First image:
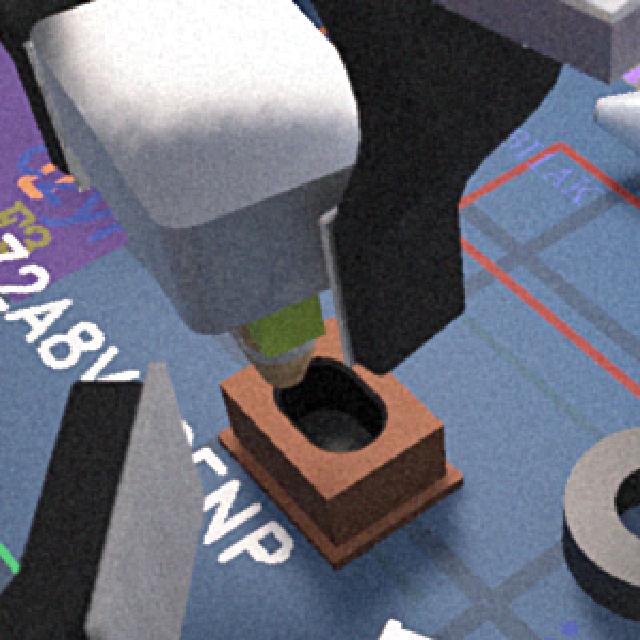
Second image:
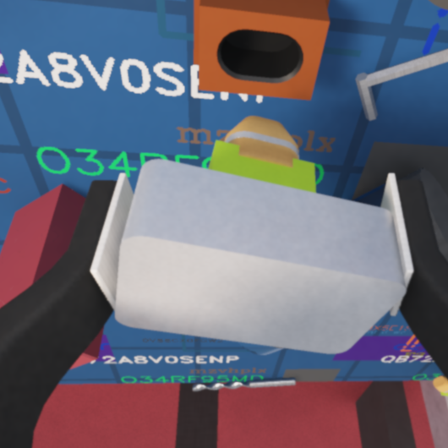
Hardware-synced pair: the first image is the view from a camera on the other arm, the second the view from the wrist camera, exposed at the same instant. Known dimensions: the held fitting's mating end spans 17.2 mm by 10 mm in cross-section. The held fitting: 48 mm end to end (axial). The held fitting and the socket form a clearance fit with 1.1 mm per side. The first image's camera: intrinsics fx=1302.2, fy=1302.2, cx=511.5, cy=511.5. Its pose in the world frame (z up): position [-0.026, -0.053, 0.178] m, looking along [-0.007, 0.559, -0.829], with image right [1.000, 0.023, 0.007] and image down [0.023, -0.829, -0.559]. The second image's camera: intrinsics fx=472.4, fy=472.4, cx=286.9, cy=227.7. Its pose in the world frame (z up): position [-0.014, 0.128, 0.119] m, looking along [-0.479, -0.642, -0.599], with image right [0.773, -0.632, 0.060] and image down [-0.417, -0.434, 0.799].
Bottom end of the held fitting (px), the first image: x=277, y=363
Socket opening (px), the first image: x=330, y=403
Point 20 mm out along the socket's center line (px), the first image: x=315, y=317
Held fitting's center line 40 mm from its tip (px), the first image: x=222, y=133
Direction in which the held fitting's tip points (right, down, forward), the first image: [0.02, 0.60, 0.80]
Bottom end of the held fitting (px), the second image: x=262, y=128
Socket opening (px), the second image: x=260, y=57
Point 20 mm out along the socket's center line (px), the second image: x=262, y=110
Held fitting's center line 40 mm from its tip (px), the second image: x=255, y=270
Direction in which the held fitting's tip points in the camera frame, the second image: [0.00, -0.79, 0.62]
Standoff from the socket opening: 16.7 mm
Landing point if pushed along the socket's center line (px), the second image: x=261, y=84
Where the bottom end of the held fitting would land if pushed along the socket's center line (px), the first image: x=292, y=432
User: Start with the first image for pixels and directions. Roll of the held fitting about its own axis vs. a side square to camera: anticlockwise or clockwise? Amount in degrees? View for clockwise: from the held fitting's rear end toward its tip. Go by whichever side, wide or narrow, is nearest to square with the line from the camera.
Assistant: Anticlockwise, 16°
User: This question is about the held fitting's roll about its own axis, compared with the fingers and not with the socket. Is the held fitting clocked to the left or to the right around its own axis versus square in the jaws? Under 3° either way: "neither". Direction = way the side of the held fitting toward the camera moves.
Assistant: Left
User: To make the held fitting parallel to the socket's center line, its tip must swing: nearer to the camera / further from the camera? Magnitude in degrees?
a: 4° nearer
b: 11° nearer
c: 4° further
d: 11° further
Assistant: c
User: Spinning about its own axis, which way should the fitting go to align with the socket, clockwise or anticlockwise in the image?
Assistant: It should go anticlockwise.
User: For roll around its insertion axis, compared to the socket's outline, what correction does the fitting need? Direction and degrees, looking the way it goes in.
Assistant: Counterclockwise 9°
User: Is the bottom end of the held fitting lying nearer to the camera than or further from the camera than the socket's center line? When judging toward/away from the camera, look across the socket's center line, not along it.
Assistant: Nearer
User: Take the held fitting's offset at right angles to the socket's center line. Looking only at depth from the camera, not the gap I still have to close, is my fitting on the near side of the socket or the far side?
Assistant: It's on the near side.
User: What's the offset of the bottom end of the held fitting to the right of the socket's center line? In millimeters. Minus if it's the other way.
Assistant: -6.6
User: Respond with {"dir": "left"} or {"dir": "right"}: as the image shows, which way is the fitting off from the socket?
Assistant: {"dir": "left"}
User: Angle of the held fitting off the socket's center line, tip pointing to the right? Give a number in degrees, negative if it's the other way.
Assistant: 1
